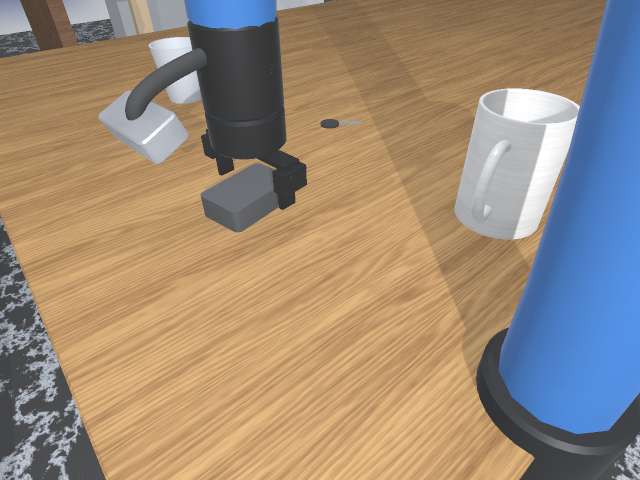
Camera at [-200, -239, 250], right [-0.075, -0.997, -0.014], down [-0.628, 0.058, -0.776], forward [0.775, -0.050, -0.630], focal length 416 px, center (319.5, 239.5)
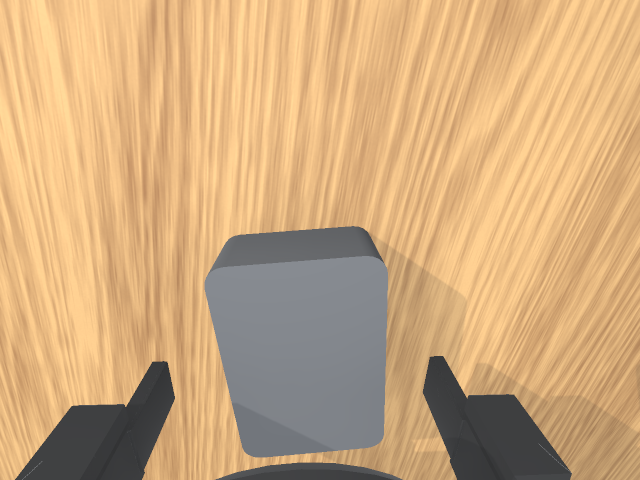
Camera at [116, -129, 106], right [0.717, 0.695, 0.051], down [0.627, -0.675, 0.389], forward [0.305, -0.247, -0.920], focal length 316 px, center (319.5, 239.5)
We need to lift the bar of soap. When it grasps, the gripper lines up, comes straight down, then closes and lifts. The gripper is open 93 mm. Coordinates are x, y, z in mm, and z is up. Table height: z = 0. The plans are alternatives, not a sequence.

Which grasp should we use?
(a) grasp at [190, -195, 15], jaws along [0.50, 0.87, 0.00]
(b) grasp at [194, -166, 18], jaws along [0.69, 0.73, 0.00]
(a)

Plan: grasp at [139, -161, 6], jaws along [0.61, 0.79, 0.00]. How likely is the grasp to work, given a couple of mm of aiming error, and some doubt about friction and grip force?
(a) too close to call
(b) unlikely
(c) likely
c

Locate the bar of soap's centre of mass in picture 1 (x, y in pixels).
[248, 195]

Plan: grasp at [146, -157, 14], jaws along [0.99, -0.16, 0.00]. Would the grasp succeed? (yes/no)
no

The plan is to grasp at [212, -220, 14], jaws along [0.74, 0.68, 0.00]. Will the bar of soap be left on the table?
Yes

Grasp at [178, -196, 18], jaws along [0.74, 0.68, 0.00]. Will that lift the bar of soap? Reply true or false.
true

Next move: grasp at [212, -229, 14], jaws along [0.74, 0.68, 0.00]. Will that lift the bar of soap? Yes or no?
No

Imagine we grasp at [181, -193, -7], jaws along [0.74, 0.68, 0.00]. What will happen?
A finger hits the table on the way in.

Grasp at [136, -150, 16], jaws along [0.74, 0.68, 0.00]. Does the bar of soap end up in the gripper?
No.
